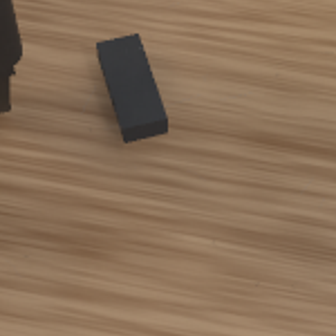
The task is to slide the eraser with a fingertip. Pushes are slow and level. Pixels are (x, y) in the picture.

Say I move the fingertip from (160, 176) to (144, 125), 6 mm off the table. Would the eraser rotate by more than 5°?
No.
